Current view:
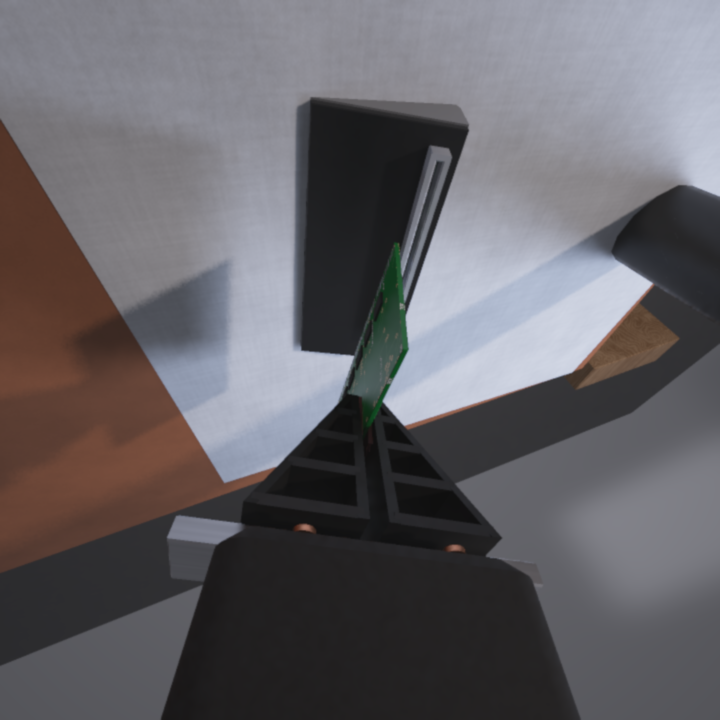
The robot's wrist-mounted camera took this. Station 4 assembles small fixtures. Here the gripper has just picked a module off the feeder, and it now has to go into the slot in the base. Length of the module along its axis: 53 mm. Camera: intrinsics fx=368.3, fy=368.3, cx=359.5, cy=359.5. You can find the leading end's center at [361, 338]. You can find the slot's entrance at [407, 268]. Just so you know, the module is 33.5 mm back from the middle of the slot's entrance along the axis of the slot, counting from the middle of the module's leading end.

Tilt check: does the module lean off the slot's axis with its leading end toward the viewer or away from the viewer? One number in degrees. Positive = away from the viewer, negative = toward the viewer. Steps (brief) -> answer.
Leading end at [361, 338]
30 mm back along its center line: [360, 391]
If it were straight, that would be at [362, 394]
The difference has a component of 3.0 px toward the viewer
At about 1.45 px/mm, that's 3.0 / 1.45 = 2.1 mm
Its back end leans asin(2.1 / 30) = 4° that way, so its leading end points away from the viewer
Answer: 4
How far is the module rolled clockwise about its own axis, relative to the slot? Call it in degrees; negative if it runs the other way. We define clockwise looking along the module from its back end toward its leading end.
6
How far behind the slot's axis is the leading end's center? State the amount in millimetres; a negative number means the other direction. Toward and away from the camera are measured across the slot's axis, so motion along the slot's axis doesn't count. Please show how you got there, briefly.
Leading end at [361, 338], slot at [407, 268]
Gap along the axis ≈ 33.5 mm
Pushed straight in, it lands at [361, 290]
Its miss has a component of 17.3 px away from the viewer
Scale that way ≈ 1.63 px/mm
Offset = 17.3 / 1.63 = 10.6 mm
Answer: 10.6
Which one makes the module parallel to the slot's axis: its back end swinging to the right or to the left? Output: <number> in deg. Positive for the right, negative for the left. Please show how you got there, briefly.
Leading end at [361, 338]
30 mm back along its center line: [360, 391]
If it were straight, that would be at [362, 394]
The difference has a component of 1.3 px to the left
At about 2.54 px/mm, that's 1.3 / 2.54 = 0.5 mm
Its back end leans asin(0.5 / 30) = 1° that way, so its leading end points to the right
Answer: 1
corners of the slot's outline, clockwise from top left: [435, 166], [441, 167], [389, 336], [385, 335]
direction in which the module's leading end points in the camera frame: [0.02, -0.73, 0.68]
